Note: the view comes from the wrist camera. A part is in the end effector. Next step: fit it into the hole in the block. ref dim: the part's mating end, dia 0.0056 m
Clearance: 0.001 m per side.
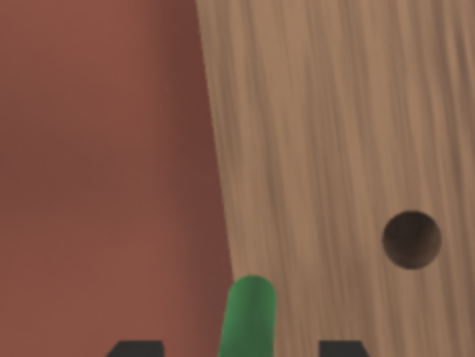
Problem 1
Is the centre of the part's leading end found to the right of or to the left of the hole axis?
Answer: left
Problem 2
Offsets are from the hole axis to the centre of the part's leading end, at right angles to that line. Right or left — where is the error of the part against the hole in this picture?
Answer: Left
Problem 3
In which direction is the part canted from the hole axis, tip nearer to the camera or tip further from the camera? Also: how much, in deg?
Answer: 0°
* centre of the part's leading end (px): x=252, y=299
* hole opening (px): x=411, y=240
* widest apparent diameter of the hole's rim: 60 px
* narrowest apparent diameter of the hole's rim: 59 px
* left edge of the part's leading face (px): x=228, y=301
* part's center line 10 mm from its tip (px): x=246, y=347
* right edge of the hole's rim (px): x=441, y=237
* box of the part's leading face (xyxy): [228, 274, 276, 323]
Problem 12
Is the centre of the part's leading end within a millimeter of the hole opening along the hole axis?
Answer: no
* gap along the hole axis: 0.0122 m
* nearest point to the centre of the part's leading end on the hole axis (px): x=424, y=286
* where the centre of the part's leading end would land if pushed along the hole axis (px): x=257, y=251
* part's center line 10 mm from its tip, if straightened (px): x=247, y=347
